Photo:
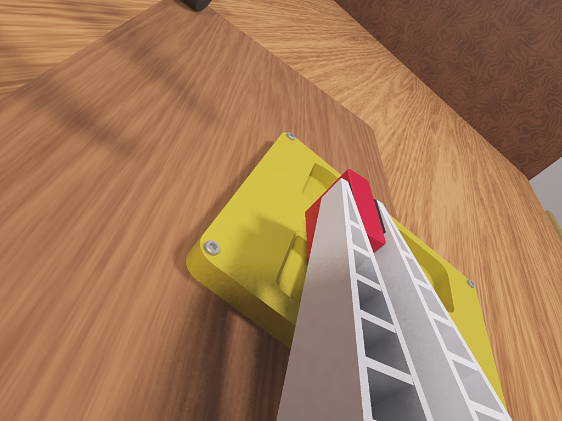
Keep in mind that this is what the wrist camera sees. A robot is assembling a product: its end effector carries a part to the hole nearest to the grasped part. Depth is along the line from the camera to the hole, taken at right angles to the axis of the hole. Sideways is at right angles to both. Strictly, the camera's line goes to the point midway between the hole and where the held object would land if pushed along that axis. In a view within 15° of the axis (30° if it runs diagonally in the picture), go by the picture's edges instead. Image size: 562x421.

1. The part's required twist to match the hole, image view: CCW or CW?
CW
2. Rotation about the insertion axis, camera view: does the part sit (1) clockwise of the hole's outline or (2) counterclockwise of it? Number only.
2
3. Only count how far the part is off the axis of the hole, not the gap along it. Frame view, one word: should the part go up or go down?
down
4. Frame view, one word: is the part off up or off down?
up
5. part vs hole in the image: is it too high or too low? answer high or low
high
